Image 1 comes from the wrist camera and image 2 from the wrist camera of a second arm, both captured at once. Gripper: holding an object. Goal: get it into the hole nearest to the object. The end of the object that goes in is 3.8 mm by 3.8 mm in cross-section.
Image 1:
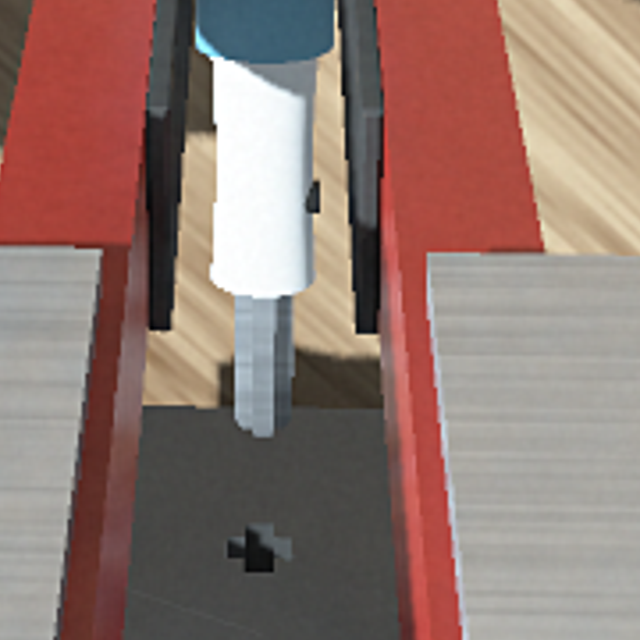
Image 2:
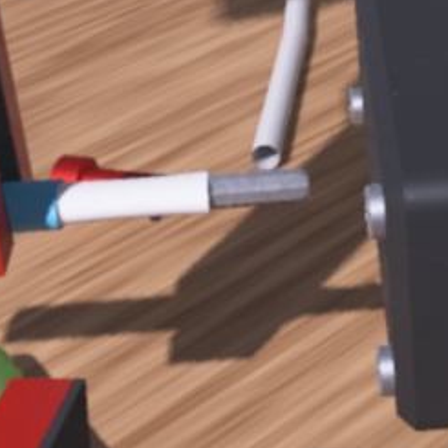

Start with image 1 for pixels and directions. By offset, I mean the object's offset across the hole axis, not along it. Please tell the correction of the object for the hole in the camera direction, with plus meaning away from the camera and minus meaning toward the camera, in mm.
-3.0 mm
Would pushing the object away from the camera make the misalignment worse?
Yes
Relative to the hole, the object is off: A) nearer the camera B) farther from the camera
B
